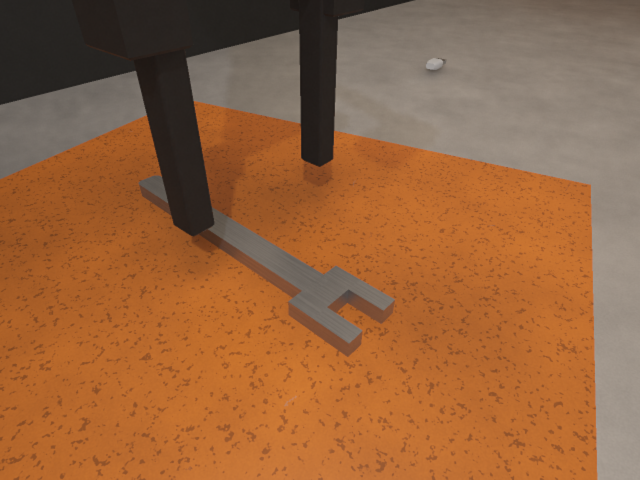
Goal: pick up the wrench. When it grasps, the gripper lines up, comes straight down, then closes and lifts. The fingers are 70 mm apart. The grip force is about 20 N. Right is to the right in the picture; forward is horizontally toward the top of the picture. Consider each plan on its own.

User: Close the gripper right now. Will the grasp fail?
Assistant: Yes

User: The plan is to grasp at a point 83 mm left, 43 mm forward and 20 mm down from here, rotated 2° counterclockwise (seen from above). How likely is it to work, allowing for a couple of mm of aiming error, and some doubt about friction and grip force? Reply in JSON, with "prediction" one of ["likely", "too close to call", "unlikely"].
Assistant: {"prediction": "unlikely"}
